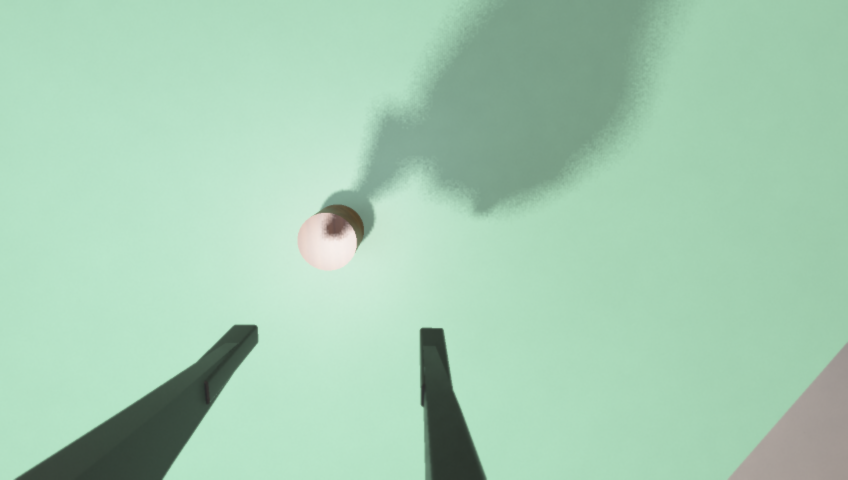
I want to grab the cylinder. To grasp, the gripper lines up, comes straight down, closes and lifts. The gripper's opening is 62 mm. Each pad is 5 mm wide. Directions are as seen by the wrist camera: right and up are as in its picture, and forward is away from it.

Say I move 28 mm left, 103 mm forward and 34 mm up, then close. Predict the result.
It's held firmly, and lifts cleanly.

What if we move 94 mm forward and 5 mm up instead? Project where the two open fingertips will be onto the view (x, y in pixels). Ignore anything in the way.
(319, 291) and (421, 293)

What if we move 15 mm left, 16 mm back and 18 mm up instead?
(197, 292) and (376, 295)

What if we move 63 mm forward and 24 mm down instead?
(304, 352) and (420, 354)

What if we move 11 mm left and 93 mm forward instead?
(299, 299) and (402, 301)
